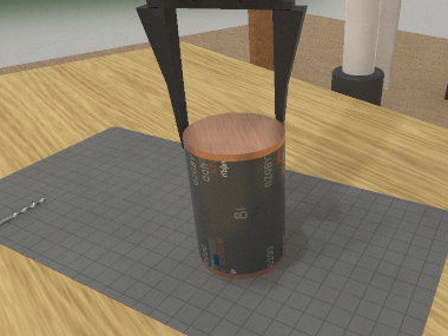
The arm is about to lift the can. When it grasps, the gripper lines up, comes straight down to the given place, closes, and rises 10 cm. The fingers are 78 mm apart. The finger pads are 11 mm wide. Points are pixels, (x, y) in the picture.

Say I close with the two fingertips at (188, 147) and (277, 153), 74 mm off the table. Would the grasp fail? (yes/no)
yes
